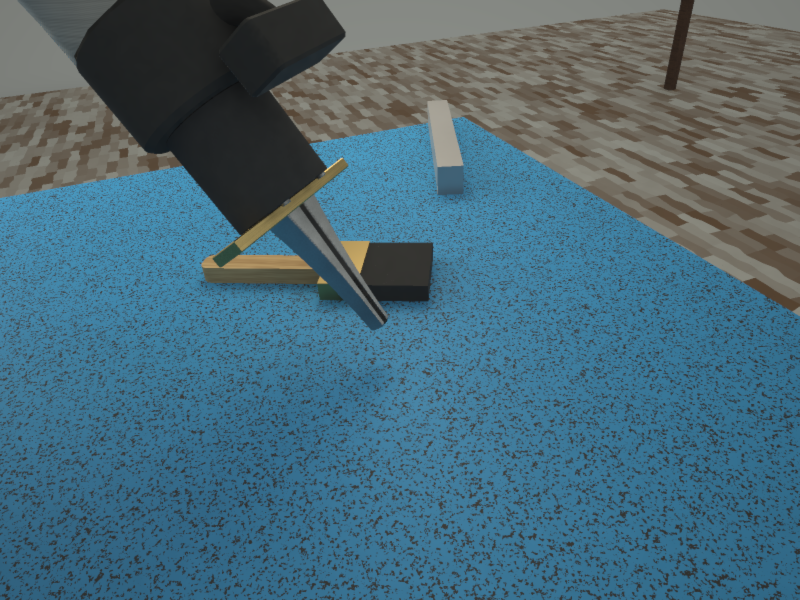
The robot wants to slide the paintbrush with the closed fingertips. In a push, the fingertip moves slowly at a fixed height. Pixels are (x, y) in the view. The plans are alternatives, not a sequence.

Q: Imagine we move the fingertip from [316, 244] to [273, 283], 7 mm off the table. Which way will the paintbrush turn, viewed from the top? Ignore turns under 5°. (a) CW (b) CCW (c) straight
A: b

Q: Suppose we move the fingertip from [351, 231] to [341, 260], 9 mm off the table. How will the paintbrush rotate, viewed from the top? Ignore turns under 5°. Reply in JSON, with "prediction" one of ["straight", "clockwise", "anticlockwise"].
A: {"prediction": "straight"}

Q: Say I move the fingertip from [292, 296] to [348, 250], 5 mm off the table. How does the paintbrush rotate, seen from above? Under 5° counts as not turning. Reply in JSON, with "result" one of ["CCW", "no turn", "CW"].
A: {"result": "CW"}
